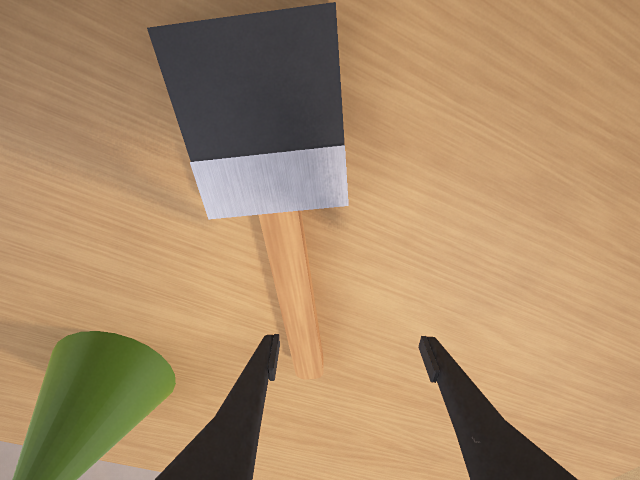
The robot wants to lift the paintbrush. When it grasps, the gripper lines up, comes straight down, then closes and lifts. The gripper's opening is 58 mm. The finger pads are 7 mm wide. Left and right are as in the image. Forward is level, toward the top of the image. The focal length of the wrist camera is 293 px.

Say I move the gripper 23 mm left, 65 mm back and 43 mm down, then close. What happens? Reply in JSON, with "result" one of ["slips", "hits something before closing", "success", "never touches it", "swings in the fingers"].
{"result": "success"}

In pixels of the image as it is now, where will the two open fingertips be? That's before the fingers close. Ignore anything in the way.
[259, 356] and [348, 357]

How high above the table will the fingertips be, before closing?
5 mm

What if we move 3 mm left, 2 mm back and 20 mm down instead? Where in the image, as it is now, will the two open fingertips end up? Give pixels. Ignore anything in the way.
[279, 309] and [400, 310]

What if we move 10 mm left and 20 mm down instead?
[264, 305] and [386, 307]
